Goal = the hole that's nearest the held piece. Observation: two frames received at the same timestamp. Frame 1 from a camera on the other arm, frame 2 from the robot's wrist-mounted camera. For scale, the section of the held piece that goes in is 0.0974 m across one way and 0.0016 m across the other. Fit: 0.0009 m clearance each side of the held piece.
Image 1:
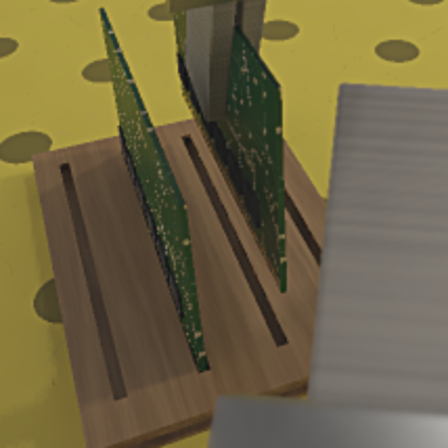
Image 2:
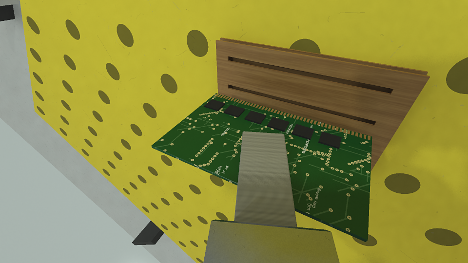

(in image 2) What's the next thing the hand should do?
Move the held piece 2 mm to the right and 1 mm further from the camera. Then guide it straight in.
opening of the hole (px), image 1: (226, 223)
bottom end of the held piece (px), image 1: (226, 178)
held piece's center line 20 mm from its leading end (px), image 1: (221, 124)
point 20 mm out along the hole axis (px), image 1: (222, 174)
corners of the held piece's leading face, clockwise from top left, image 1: (184, 100), (188, 99), (283, 285), (277, 287)
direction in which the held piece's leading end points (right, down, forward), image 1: [0.00, 0.82, 0.58]
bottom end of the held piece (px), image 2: (283, 112)
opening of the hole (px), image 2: (292, 102)
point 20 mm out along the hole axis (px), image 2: (283, 118)
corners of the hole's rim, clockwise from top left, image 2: (229, 84), (374, 121), (372, 125), (229, 88)
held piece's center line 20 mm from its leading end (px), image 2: (272, 130)
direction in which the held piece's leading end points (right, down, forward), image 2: [0.47, -0.55, 0.69]
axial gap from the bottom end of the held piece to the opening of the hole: 17 mm
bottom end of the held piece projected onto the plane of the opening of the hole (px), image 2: (291, 100)
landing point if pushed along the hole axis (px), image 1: (229, 220)
